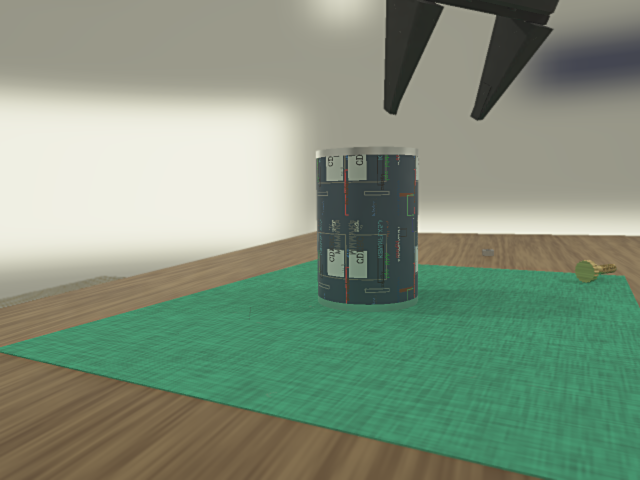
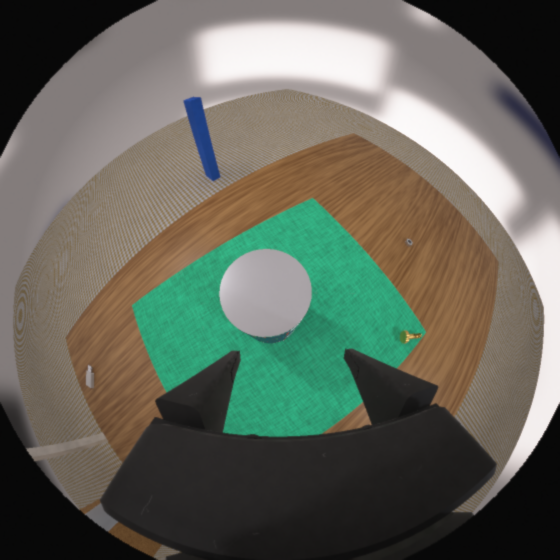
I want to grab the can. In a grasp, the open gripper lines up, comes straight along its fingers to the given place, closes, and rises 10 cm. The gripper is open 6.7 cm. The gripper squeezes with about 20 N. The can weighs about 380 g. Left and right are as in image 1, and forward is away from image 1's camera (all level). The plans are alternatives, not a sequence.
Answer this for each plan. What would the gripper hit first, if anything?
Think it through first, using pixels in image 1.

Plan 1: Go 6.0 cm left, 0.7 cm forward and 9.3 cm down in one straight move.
Path of the gripper's tip: (435, 115) to (343, 257)
Height above the table: 12.9 cm to 3.6 cm
After 6.6 cm, a finger hits the can at (416, 197).
Answer: The can

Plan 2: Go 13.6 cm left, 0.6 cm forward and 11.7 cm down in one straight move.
Path of the gripper's tip: (435, 115) to (233, 294)
Height above the table: 12.9 cm to 1.2 cm
After 4.8 cm, a finger hits the can at (416, 163).
Answer: The can

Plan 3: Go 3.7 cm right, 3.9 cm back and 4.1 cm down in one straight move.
Path of the gripper's tip: (435, 115) to (513, 176)
Height above the table: 12.9 cm to 8.8 cm
Nothing is in the way.
Answer: Nothing

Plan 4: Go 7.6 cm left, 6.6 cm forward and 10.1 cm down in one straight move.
Path of the gripper's tip: (435, 115) to (320, 257)
Height above the table: 12.9 cm to 2.8 cm
After 3.0 cm, a finger hits the can at (363, 147).
Answer: The can
